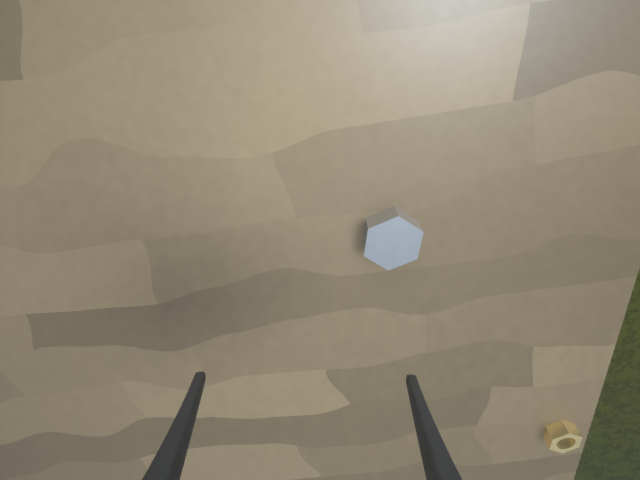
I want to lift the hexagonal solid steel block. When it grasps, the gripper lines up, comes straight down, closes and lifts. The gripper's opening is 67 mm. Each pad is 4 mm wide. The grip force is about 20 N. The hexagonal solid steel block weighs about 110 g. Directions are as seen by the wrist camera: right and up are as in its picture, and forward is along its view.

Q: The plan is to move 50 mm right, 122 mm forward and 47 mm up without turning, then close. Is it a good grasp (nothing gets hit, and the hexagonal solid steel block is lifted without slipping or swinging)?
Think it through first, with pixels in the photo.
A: Open fingertips: (338, 237) and (444, 239)
Their height above the table: 7 mm
Way in: clear.
The fingers overlap it by 8 mm from their tips.
Width at the pads: 33 mm
Once gripped, the pads press on it head-on.
Weight: about 110 g
Center of mass: (391, 238), 0 mm horizontally from the middle of where it's gripped
The pads can hold that.
Answer: Yes.

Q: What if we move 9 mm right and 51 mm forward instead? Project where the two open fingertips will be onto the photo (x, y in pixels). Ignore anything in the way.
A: (256, 338) and (403, 340)

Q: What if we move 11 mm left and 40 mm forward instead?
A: (206, 344) and (362, 346)

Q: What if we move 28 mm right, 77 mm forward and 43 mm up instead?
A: (301, 244) and (429, 247)

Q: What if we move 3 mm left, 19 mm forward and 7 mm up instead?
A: (211, 341) and (388, 344)
